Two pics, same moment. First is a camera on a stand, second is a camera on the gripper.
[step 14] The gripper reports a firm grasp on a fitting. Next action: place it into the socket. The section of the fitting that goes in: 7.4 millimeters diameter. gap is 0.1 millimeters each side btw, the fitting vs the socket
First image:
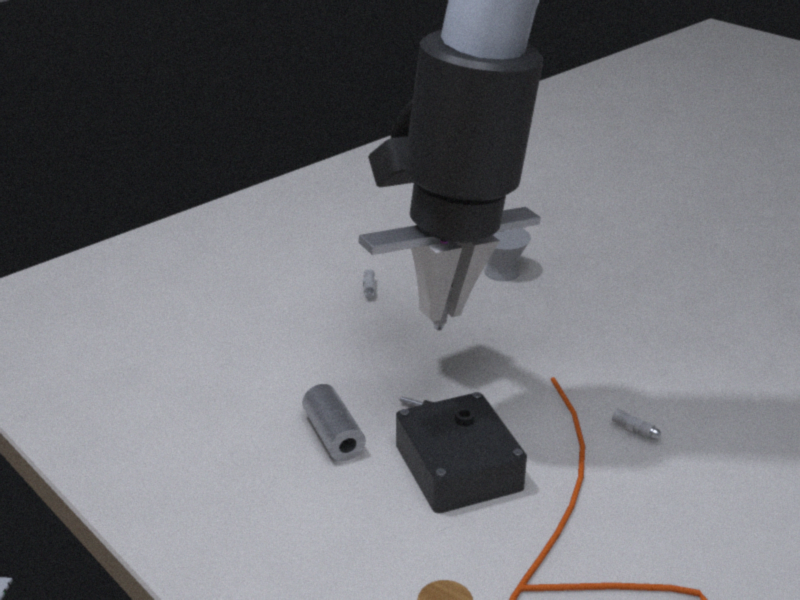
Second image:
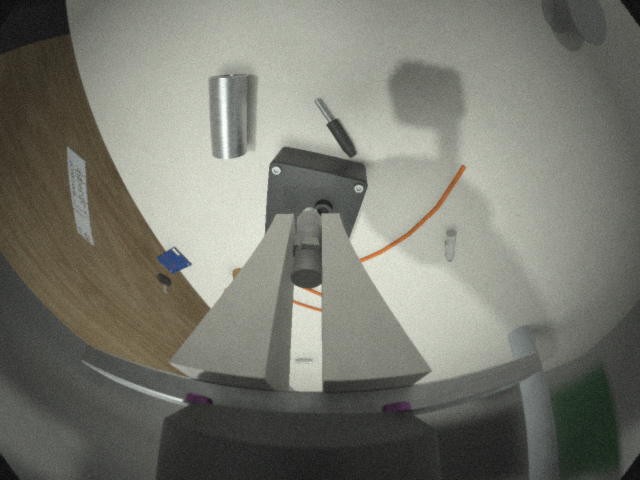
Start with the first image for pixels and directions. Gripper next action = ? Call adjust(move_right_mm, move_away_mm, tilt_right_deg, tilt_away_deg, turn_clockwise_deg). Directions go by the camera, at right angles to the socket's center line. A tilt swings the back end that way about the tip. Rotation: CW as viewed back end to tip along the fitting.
adjust(19.0, -26.5, -6, -2, 0)

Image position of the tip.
(438,328)

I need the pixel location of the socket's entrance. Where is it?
(464,413)

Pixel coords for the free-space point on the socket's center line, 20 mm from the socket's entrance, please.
(465,389)

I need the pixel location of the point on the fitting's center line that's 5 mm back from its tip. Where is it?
(439,321)

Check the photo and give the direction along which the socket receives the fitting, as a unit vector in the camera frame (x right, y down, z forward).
[0.00, 0.85, 0.53]

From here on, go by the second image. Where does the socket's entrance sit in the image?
(322,212)

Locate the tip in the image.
(310,212)

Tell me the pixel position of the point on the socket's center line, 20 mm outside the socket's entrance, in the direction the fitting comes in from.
(319,231)

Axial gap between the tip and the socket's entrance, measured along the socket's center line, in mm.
47.9 mm

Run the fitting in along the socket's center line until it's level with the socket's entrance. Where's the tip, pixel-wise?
(322,165)

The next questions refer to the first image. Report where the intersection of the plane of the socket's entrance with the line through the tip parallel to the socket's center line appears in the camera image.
(436,387)
